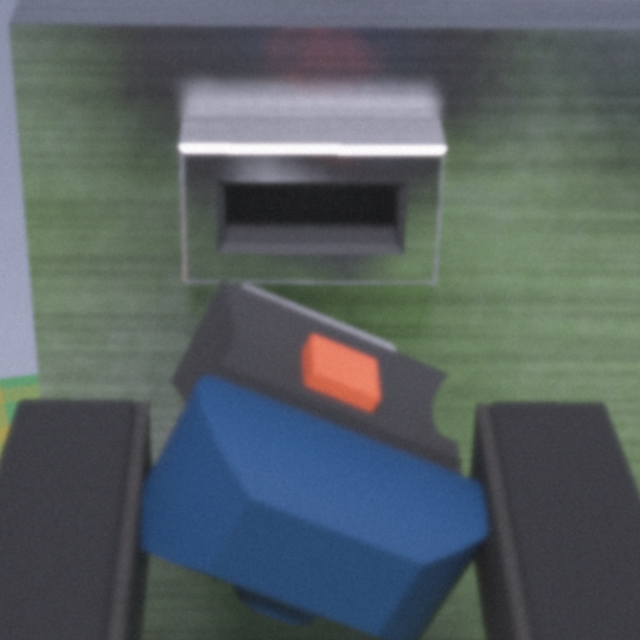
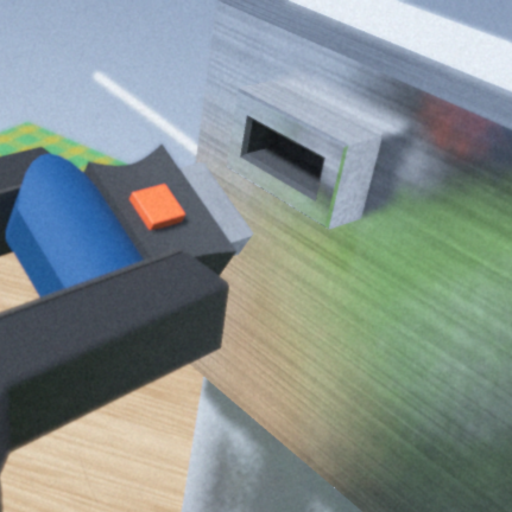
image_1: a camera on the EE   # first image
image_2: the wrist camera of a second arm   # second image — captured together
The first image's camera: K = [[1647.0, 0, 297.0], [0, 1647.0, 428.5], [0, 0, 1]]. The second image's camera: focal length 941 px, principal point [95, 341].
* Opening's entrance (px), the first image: [311, 218]
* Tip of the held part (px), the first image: [307, 333]
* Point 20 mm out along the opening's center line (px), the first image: [316, 327]
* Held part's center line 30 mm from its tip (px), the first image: [314, 541]
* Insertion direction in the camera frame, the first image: [-0.01, -0.54, 0.84]
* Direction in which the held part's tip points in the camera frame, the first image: [-0.01, -0.54, 0.84]
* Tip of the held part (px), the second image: [222, 207]
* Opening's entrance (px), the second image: [280, 157]
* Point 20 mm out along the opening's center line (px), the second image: [177, 185]
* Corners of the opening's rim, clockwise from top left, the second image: [249, 120], [321, 160], [313, 195], [243, 154]
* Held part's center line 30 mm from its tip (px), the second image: [54, 257]
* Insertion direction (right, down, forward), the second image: [0.83, -0.29, 0.48]
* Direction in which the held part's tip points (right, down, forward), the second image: [0.83, -0.30, 0.48]
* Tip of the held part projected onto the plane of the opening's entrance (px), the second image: [271, 192]
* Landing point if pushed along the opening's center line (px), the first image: [305, 279]
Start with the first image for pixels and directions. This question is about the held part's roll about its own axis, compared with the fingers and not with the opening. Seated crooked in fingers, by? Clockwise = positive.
+25°
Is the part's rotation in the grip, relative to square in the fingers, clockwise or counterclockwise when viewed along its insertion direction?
Clockwise
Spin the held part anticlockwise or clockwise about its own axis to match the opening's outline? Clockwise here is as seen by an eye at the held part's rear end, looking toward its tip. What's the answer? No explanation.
Anticlockwise
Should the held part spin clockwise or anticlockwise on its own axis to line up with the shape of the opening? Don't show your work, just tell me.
Anticlockwise
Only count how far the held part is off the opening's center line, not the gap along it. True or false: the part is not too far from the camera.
False
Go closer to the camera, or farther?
Closer.
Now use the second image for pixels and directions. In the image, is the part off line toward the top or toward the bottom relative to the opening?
Toward the bottom
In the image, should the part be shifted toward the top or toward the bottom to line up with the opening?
Toward the top
